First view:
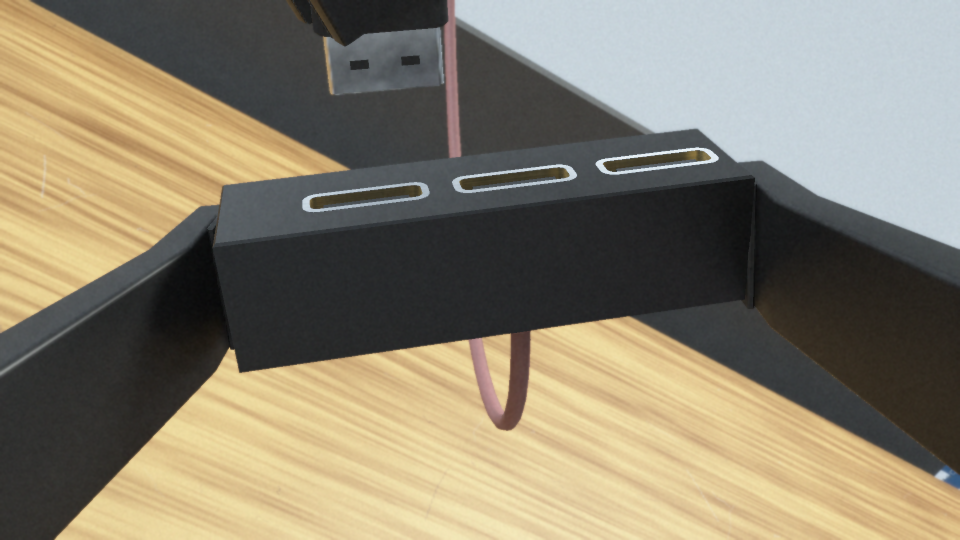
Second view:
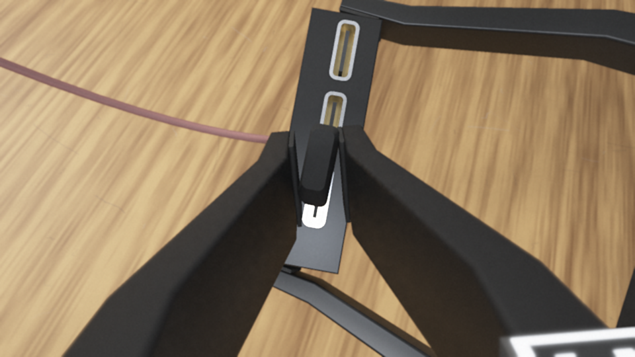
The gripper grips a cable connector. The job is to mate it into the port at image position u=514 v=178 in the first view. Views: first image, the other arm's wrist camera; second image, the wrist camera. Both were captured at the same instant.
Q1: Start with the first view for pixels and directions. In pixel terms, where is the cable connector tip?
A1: [386, 87]
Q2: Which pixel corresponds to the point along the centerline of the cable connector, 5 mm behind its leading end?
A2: [383, 55]
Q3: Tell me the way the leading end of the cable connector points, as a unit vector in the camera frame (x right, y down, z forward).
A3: [0.05, 0.90, 0.44]
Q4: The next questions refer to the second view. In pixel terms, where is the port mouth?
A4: [331, 122]
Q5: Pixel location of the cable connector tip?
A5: [320, 174]
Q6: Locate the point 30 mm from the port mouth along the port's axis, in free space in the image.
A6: [334, 104]
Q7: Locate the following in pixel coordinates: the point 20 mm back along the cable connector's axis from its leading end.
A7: [319, 166]
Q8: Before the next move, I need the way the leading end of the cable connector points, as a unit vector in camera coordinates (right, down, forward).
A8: [0.02, 0.10, 0.99]
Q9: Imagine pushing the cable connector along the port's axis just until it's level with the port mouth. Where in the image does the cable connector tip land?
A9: [319, 179]
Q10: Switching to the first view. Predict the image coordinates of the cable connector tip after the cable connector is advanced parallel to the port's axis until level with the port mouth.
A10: [398, 192]
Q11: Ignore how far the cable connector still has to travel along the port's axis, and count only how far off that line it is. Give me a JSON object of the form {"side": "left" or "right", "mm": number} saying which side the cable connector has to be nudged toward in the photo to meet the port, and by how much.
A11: {"side": "right", "mm": 19.5}
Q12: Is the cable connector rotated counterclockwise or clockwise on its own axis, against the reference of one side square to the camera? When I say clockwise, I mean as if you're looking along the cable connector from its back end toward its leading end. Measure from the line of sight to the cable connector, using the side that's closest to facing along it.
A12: counterclockwise
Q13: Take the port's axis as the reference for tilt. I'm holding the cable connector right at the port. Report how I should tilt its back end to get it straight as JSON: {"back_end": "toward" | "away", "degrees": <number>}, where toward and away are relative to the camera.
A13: {"back_end": "toward", "degrees": 2}
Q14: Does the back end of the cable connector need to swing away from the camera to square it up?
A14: No
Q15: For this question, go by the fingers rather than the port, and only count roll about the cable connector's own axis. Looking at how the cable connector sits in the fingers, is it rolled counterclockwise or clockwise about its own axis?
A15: clockwise
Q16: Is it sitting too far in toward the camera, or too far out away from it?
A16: Too far in toward the camera
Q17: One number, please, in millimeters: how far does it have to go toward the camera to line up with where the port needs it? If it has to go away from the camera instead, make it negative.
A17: -2.1 mm
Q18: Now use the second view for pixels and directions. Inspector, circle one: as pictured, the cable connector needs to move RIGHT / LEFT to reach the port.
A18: Right
